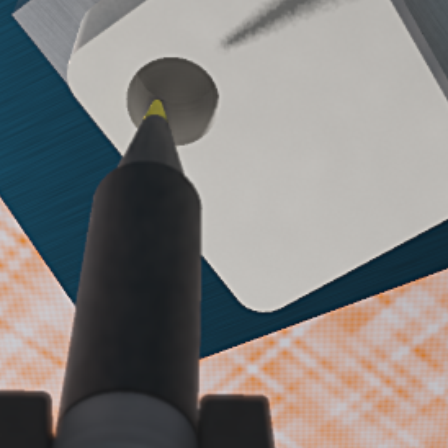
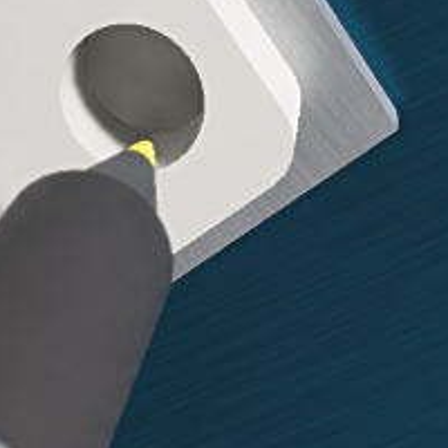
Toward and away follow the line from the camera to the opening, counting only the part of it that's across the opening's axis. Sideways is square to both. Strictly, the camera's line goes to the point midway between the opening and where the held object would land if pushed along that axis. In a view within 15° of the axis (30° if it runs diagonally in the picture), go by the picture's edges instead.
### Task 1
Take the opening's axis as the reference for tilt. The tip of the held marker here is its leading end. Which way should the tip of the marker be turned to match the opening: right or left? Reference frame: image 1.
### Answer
Right
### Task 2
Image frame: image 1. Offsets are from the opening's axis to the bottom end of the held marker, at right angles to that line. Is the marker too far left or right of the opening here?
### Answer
left
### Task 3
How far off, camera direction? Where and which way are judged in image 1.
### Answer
3.3 mm too close to the camera.
